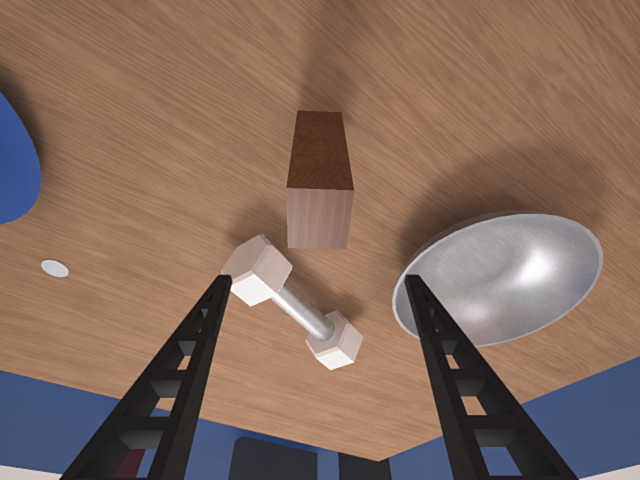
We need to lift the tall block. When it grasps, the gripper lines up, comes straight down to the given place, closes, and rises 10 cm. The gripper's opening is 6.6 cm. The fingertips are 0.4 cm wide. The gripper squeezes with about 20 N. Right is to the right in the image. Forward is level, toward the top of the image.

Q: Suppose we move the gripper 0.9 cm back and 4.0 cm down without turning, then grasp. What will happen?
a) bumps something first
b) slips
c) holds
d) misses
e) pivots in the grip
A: d
